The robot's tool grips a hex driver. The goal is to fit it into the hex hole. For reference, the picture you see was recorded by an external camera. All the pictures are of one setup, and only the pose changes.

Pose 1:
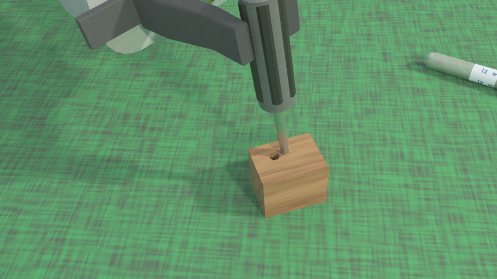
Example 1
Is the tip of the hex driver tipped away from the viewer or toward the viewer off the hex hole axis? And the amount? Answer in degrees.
away, 2 degrees
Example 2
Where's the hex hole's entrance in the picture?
[274, 156]

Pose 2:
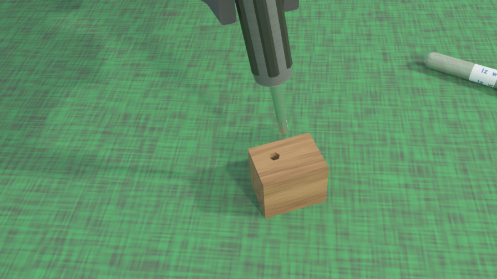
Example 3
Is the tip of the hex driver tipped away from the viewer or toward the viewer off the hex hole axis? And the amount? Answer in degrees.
away, 1 degree
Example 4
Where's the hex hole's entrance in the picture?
[274, 156]

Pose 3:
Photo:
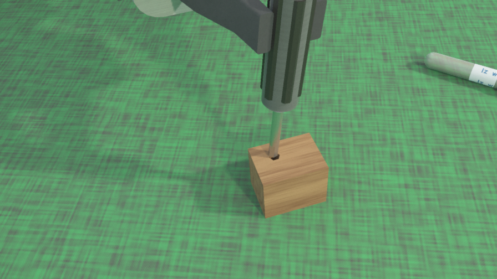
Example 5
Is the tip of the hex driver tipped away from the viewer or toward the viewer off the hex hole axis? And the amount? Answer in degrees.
toward, 1 degree
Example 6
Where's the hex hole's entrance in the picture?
[274, 156]

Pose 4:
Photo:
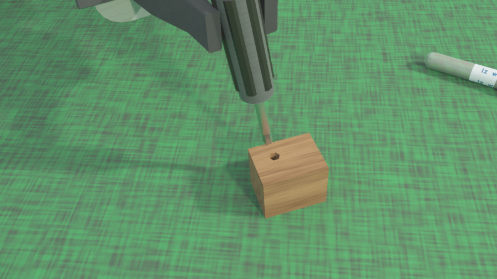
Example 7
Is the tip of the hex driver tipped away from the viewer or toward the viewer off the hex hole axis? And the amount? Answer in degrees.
away, 2 degrees
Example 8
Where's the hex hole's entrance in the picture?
[274, 156]

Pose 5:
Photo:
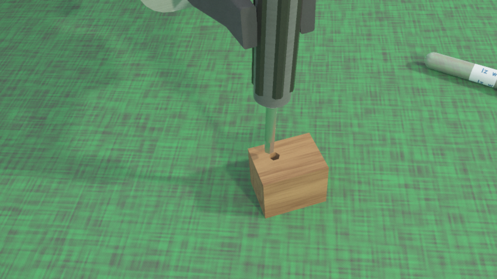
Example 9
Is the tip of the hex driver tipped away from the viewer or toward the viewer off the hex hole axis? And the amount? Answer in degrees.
0 degrees
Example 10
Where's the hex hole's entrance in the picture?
[274, 156]

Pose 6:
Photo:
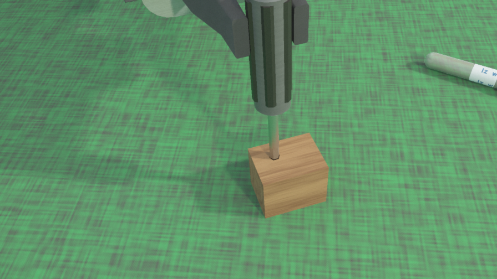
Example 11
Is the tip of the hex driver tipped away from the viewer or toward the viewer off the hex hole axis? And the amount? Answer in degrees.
0 degrees
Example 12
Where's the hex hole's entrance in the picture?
[274, 156]

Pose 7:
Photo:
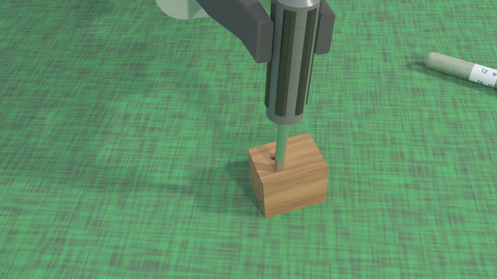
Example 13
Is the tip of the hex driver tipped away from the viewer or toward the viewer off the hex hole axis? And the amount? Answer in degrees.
toward, 3 degrees
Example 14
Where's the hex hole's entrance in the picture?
[274, 156]

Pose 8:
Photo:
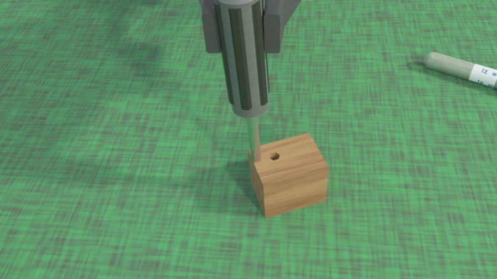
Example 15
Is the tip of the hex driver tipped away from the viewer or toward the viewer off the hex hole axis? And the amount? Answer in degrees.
0 degrees
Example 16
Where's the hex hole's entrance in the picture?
[274, 156]
